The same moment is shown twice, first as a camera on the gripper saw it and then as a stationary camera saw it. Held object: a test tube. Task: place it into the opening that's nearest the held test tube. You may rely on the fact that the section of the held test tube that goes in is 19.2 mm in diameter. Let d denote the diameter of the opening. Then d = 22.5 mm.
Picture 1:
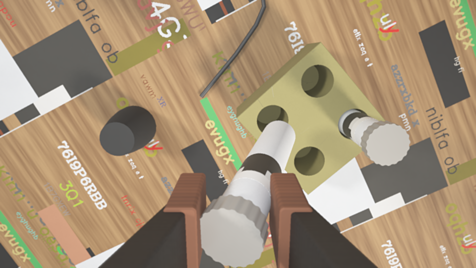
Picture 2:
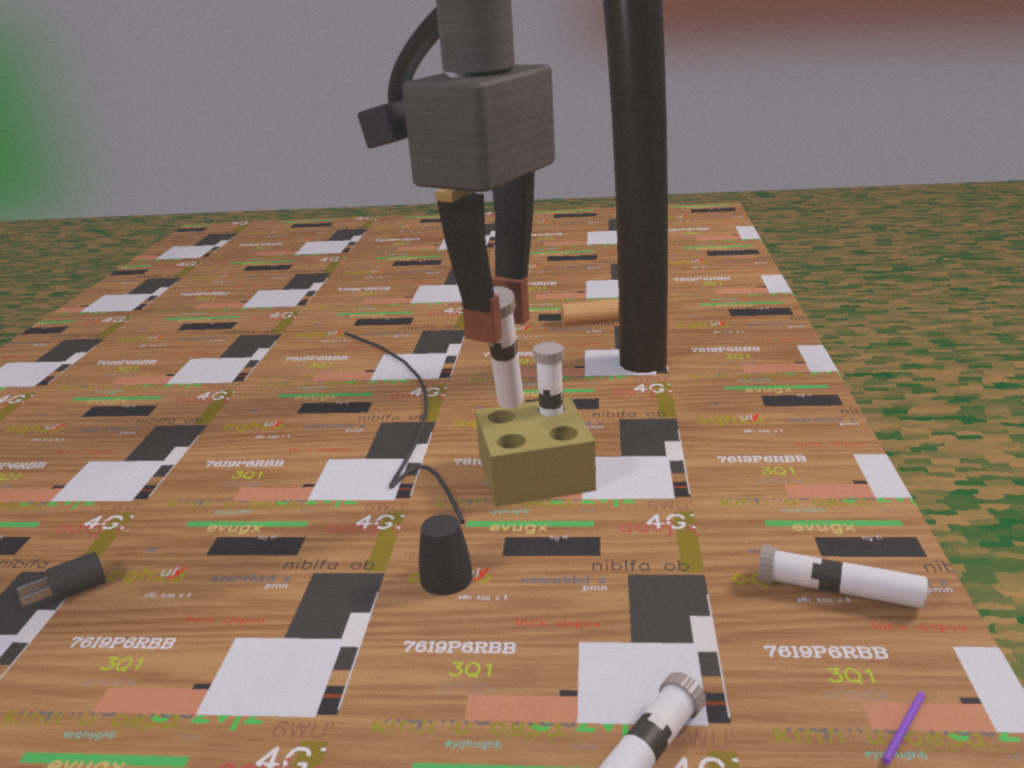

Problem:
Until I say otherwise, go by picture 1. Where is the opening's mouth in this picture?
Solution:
[272, 120]

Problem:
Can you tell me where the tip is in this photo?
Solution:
[279, 135]

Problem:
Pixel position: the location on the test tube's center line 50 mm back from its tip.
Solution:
[260, 173]

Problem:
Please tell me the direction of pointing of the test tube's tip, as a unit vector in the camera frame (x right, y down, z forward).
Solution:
[0.29, -0.35, 0.89]

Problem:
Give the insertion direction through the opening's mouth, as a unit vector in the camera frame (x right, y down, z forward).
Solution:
[0.00, -0.24, 0.97]

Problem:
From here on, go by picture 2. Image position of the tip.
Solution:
[510, 399]

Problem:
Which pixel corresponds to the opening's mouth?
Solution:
[511, 441]

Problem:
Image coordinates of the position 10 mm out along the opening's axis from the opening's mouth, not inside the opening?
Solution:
[510, 429]

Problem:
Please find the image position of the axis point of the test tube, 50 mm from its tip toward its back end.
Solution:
[503, 350]

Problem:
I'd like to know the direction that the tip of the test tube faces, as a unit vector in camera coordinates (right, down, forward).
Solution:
[0.10, 0.71, 0.70]

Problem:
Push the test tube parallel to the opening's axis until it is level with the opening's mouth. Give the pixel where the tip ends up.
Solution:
[513, 441]

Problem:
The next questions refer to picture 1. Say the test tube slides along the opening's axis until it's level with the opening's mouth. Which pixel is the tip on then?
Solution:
[273, 123]

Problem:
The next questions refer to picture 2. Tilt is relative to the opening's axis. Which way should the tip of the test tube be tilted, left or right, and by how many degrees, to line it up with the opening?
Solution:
Left, 3 degrees

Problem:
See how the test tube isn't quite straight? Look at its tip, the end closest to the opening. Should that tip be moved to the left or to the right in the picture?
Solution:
Left

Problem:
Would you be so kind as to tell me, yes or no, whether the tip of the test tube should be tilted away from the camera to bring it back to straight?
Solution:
No
